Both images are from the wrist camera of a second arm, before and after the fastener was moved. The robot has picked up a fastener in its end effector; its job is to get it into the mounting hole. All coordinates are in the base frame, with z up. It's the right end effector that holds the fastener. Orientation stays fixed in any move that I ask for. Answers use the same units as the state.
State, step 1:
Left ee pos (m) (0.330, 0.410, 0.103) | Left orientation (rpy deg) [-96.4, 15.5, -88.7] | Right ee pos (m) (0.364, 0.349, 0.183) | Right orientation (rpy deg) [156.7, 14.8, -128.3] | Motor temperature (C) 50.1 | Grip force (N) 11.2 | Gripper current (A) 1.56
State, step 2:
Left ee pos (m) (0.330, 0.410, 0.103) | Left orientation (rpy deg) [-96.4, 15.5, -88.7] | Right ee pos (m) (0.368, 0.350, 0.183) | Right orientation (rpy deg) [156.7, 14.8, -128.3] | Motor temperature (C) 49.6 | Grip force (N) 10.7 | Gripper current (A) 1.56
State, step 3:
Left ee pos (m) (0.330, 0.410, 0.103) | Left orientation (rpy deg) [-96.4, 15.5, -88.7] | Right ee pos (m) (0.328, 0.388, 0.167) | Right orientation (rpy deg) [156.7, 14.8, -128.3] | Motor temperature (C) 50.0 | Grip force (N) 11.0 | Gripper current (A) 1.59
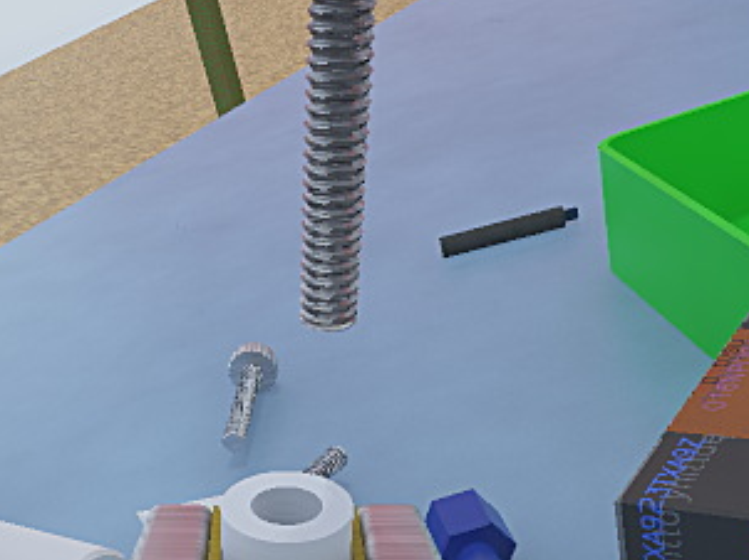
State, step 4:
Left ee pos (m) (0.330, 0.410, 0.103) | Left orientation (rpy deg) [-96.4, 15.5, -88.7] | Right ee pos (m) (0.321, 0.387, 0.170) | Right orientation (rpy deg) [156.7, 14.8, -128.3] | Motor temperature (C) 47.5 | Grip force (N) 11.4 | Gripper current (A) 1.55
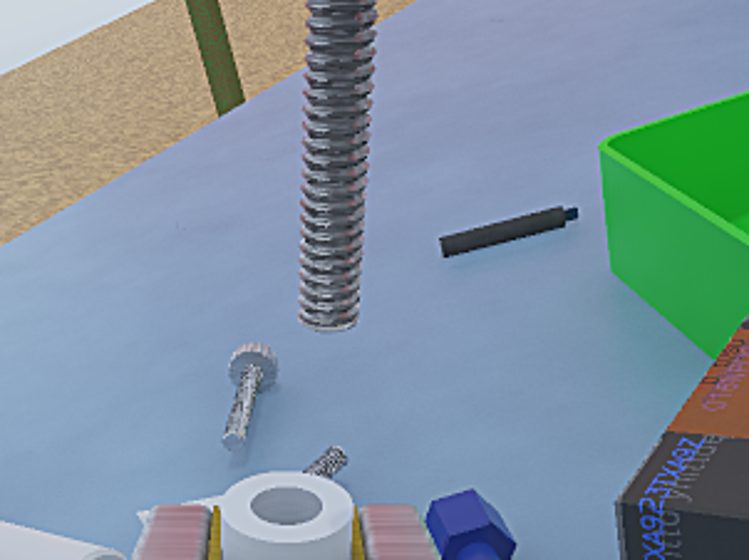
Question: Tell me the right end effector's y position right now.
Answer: 0.387
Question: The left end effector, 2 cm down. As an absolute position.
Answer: (0.330, 0.410, 0.083)
